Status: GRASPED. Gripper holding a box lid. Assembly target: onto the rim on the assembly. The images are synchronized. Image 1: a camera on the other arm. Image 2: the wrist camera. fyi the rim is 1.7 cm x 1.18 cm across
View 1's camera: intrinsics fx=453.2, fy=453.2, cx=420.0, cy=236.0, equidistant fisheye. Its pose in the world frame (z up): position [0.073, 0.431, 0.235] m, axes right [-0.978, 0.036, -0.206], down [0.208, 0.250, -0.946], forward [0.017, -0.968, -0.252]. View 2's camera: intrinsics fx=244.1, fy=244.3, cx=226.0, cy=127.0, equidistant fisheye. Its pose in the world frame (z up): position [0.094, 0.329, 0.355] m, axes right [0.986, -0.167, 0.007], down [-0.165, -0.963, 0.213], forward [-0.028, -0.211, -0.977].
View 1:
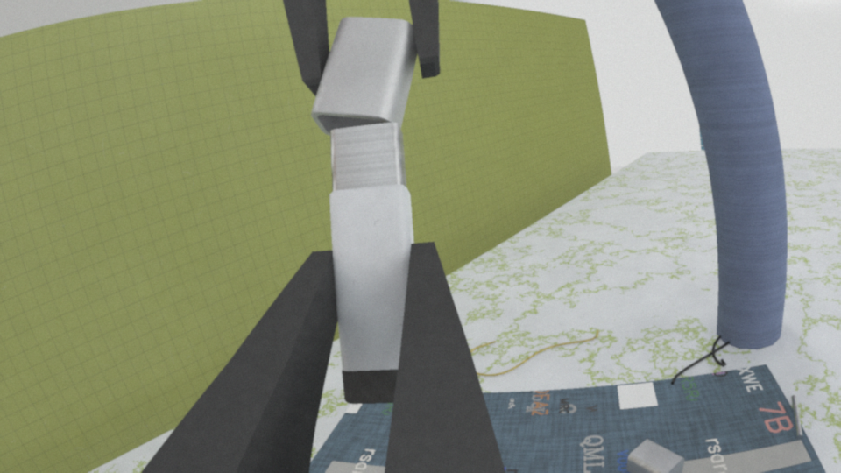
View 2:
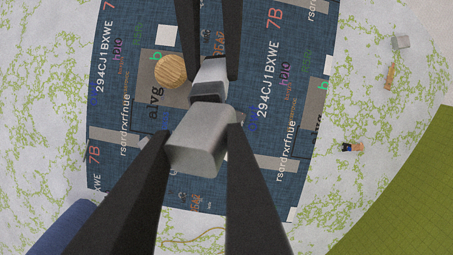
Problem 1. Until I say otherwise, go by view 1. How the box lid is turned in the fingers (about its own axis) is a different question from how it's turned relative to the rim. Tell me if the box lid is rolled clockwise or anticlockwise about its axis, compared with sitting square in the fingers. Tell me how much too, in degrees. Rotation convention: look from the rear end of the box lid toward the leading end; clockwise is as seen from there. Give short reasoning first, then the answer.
Across its leading end, its midline runs from (316, 124) to (395, 132)
Square in the fingers, that would run from (316, 124) to (395, 133)
So it's rolled about 0°
Final answer: 0 deg
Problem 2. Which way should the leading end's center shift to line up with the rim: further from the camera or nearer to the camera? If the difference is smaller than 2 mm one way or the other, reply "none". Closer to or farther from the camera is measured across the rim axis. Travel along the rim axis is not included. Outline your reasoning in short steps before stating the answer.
View 1: leading end at (354, 128), rim at (367, 133)
View 2: leading end at (214, 116), rim at (205, 104)
Let g be the gap along the axis, d the offset away from view 1's camera, and s the offset to the right in view 1
s ≈ -3.2 mm
In view 1 it looks 1.5 mm out along the axis: 0.95 g - 0.32 d = 1.5
In view 2 it looks 4.5 mm out along the axis: 0.48 g + 0.72 d + 0.5 s = 4.5
Solving: g = 3.6 mm, d = 6.1 mm
Final answer: Nearer
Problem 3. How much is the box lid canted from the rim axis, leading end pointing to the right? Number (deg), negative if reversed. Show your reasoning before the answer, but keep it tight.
Leading end at (354, 128)
30 mm back along its center line: (379, 37)
If it were straight, that would be at (351, 31)
The difference has a component of 27.7 px to the right
At about 3.47 px/mm, that's 27.7 / 3.47 = 8.0 mm
Its rear end leans asin(8.0 / 30) = 15° that way, so its leading end points to the left
Final answer: -15
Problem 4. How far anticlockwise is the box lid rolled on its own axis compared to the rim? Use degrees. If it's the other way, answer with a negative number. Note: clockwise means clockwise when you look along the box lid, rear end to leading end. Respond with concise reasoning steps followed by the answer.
Across its leading end, its midline runs from (316, 124) to (395, 132)
Matched to the rim, that would run from (315, 123) to (395, 133)
So it's rolled about 2° clockwise
Final answer: -2
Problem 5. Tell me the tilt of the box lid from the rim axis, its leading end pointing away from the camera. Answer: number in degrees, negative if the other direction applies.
-4
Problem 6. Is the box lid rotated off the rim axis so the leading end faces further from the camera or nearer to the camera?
Nearer
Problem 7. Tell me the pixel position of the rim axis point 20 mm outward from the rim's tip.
(364, 62)
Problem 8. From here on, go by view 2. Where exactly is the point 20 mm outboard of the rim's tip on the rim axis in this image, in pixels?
(199, 126)
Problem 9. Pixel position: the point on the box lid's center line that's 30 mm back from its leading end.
(190, 160)
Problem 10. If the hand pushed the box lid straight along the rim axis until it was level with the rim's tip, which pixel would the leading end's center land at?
(215, 113)
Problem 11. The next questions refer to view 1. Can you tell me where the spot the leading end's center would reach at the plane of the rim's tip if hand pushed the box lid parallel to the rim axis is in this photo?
(355, 140)
